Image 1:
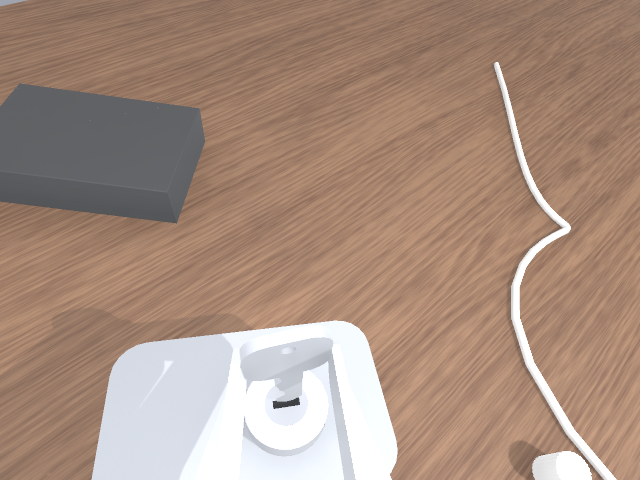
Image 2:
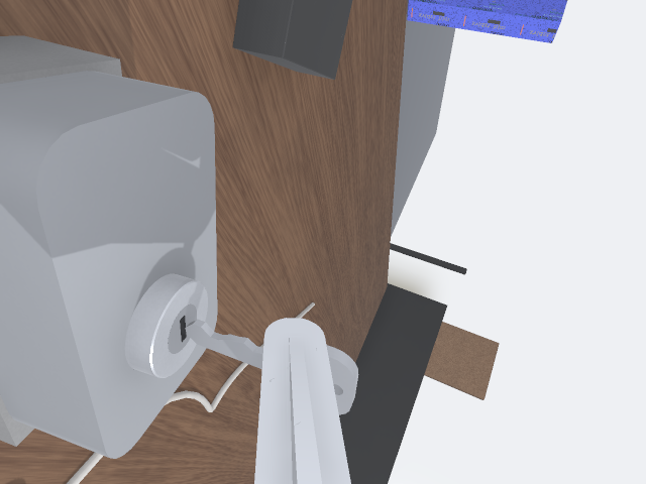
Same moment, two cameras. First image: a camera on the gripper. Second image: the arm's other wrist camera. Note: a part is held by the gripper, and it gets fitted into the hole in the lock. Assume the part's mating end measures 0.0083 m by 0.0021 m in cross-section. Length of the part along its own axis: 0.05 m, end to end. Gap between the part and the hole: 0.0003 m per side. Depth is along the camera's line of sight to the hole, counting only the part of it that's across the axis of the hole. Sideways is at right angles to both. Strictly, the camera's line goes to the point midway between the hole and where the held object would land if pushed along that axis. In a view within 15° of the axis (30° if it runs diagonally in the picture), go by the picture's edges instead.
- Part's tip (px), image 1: (288, 397)
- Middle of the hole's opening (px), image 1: (286, 403)
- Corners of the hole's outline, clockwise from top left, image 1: (272, 401), (299, 397), (300, 405), (273, 409)
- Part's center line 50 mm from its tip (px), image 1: (286, 337)
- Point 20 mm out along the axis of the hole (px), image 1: (287, 377)
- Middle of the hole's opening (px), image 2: (183, 328)
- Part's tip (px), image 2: (188, 328)
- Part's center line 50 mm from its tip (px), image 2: (354, 390)
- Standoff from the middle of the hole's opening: 1 mm
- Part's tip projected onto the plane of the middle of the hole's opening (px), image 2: (186, 327)
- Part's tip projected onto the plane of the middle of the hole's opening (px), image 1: (288, 398)
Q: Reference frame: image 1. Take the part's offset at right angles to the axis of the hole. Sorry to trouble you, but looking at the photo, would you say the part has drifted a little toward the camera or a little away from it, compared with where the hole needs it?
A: away
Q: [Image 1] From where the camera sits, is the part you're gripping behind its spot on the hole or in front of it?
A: Behind
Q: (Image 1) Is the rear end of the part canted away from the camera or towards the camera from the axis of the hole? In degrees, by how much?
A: Towards, 6°
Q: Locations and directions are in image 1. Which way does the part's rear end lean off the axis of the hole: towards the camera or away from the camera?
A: Towards
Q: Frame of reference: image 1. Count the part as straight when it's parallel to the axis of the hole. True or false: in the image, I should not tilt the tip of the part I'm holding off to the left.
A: False
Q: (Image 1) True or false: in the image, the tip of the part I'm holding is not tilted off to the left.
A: True
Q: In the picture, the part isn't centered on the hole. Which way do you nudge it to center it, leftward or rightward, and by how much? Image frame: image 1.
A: Leftward, 1 mm
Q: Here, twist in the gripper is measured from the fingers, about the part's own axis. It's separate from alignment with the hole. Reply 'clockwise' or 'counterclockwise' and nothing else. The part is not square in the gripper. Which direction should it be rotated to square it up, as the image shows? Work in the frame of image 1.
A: clockwise
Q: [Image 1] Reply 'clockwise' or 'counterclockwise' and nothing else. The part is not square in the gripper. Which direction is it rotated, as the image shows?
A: counterclockwise
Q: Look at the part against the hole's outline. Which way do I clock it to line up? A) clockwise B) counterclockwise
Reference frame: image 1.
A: A
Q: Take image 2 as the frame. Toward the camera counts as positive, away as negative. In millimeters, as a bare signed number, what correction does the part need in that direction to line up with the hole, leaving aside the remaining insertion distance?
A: 2
